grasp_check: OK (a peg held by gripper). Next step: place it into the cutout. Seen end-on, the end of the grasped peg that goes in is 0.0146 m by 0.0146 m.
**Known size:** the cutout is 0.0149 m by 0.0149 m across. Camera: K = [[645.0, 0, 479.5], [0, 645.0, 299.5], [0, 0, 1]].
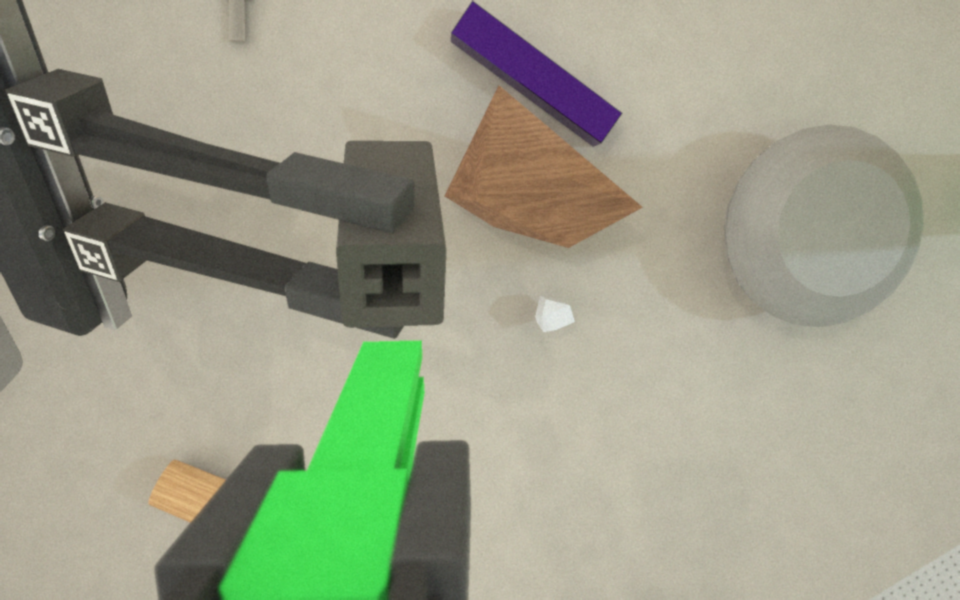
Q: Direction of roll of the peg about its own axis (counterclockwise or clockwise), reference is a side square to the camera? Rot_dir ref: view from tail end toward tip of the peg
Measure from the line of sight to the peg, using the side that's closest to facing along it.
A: counterclockwise
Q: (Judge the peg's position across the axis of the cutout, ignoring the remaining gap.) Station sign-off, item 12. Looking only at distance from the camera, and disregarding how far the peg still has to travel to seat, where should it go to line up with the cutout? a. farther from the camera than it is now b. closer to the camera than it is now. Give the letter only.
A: b
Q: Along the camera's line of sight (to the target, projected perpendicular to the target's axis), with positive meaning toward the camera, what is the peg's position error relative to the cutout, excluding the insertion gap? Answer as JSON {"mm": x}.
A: {"mm": -8.9}
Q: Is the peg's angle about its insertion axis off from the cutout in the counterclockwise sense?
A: Yes.
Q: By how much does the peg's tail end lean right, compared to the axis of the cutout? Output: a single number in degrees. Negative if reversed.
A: -7.7
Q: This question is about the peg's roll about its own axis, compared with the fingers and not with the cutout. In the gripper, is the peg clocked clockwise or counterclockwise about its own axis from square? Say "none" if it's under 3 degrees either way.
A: none
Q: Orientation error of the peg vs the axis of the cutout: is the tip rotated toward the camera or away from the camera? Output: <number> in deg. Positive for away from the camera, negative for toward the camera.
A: 20.9
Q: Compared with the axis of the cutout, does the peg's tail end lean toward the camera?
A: yes
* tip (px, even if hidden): (394, 366)
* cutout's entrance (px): (392, 287)
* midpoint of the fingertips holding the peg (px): (362, 479)
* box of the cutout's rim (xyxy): [363, 265, 420, 309]
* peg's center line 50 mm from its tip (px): (360, 483)
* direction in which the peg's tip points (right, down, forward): [0.00, -0.33, 0.95]
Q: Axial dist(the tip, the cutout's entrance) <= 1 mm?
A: no
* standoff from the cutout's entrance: 20.9 mm
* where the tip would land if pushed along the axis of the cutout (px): (393, 312)
